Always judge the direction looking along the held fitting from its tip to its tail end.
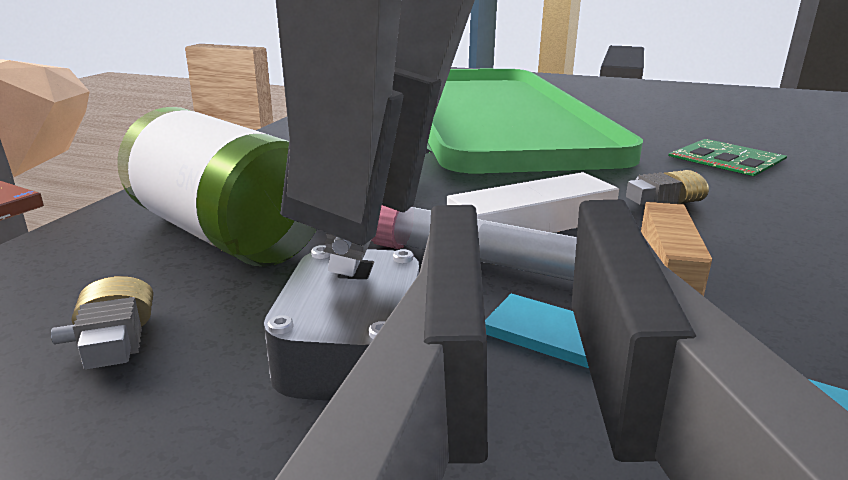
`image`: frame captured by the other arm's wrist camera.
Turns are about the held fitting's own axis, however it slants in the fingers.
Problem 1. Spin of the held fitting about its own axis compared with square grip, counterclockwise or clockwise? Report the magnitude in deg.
15° clockwise
